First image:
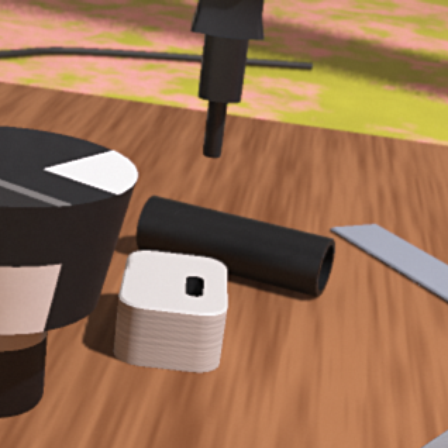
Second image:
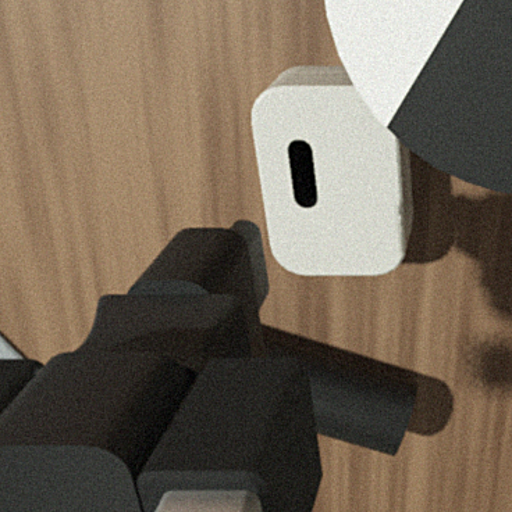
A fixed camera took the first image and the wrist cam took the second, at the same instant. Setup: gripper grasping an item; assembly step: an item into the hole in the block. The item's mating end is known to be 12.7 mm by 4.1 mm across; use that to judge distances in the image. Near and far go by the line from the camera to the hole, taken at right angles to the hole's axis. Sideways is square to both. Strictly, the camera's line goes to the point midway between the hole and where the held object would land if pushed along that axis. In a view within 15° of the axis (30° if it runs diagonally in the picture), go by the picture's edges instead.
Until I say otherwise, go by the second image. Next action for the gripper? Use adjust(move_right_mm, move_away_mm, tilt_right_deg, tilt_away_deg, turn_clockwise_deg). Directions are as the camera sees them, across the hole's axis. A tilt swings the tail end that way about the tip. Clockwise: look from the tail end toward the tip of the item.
adjust(0.0, 0.0, 0, 0, 0)

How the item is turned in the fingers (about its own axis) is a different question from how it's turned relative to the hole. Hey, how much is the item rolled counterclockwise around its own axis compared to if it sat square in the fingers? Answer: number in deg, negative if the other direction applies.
0
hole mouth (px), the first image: (194, 286)
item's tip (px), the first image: (211, 150)
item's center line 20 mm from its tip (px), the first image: (223, 61)
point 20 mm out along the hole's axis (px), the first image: (204, 205)
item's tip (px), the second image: (251, 259)
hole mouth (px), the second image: (303, 174)
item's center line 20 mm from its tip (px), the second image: (204, 335)
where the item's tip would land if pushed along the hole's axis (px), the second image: (303, 174)
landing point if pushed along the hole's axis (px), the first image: (194, 286)
